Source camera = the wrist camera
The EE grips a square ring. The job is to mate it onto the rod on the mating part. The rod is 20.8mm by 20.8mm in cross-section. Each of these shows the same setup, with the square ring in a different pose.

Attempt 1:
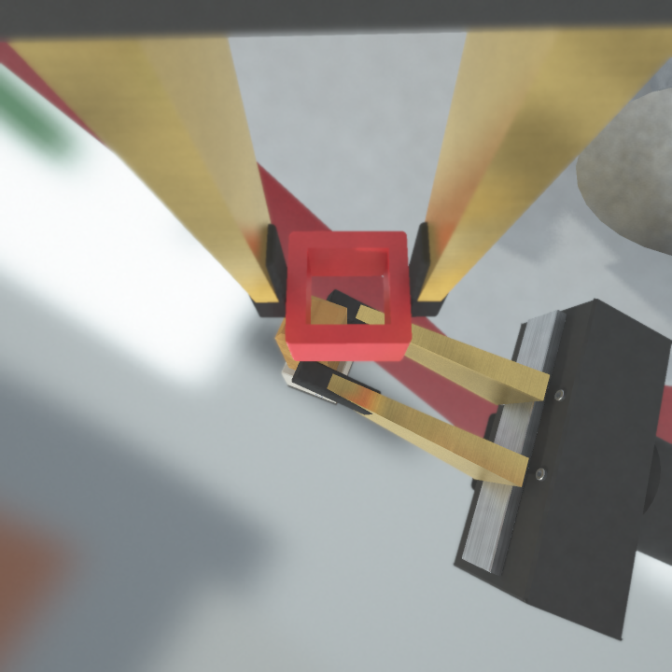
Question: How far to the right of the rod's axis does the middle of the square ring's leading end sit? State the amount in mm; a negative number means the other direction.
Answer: 12.8
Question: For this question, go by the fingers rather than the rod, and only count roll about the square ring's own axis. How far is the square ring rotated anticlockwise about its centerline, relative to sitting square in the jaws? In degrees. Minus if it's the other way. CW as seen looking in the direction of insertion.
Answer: 0
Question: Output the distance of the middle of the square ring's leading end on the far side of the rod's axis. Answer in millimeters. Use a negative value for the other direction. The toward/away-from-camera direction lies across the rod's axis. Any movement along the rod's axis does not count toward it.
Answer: -8.1
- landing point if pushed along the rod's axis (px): [347, 337]
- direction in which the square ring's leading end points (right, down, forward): [0.02, 0.31, 0.95]

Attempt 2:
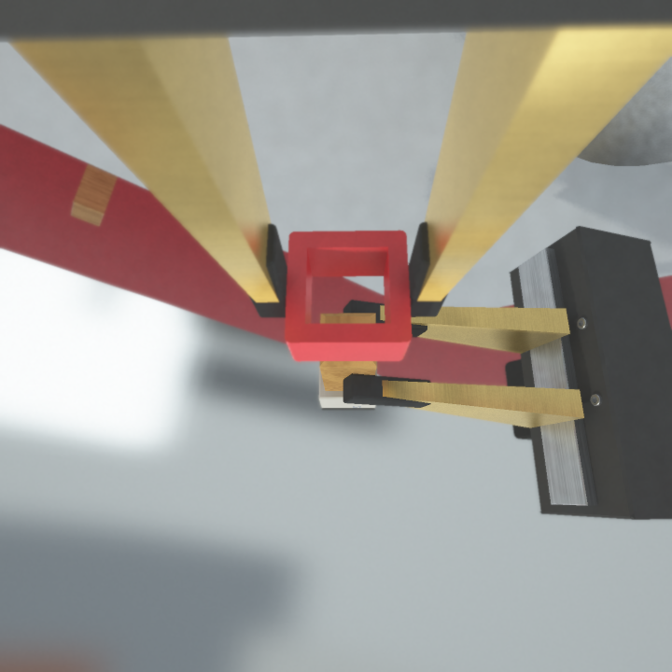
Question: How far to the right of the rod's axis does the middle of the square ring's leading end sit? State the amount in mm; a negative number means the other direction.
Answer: 0.0
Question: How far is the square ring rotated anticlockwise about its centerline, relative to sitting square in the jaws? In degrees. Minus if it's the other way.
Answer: 0
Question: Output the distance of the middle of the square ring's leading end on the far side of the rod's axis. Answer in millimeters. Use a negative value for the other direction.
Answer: 0.0
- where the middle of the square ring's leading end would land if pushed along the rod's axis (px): [348, 337]
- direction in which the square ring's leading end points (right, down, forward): [0.03, 0.32, 0.95]

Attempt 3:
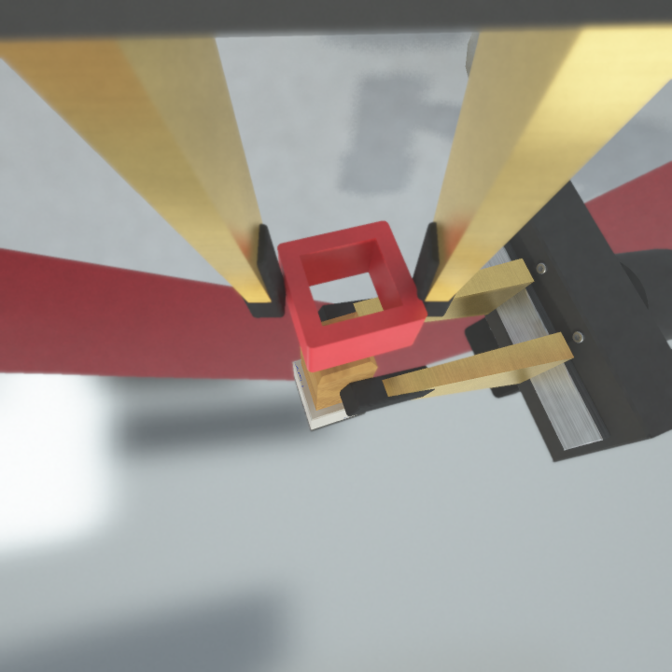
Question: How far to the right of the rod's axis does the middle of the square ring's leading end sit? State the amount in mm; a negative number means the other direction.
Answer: 0.3
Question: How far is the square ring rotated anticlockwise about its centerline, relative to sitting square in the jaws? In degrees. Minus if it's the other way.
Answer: 18
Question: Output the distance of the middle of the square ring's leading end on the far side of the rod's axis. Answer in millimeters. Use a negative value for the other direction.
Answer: 7.2
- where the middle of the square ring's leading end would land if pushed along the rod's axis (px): [342, 325]
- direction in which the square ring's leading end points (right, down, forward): [-0.05, 0.41, 0.91]

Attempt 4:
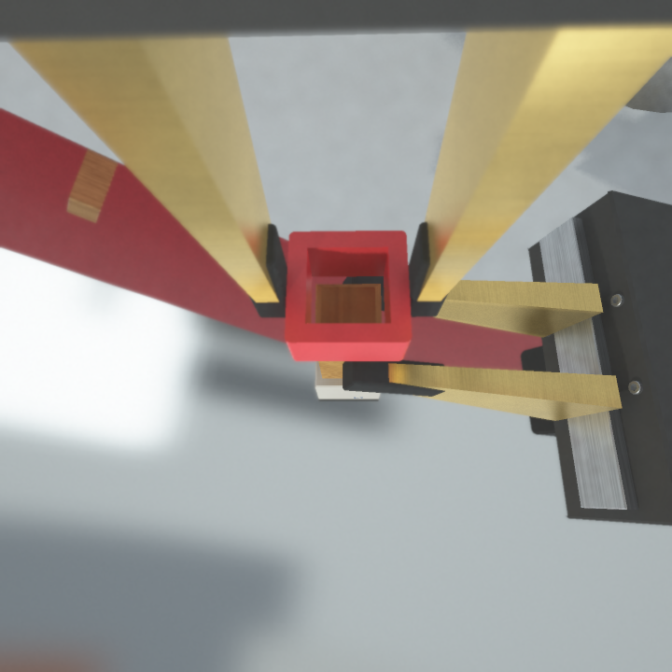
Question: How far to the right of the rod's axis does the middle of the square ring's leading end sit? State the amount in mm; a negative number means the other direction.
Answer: -0.2
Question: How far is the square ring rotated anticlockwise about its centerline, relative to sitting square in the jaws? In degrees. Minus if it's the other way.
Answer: 0
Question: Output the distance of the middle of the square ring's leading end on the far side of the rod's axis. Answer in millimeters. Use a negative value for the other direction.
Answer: 0.6
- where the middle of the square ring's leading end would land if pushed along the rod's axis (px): [347, 309]
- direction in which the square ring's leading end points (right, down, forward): [0.03, 0.32, 0.95]

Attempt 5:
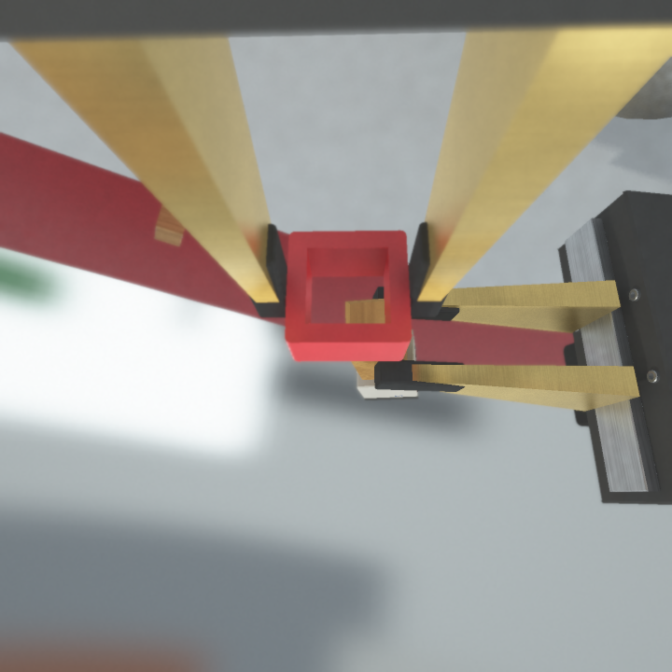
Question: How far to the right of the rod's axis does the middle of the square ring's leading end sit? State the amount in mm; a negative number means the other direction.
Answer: -5.9
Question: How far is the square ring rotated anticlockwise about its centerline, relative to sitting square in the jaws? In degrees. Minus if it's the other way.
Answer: 0
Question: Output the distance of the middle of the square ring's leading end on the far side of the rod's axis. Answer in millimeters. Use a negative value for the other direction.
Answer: -4.1
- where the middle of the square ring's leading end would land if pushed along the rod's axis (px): [361, 338]
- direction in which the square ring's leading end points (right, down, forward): [0.03, 0.32, 0.95]
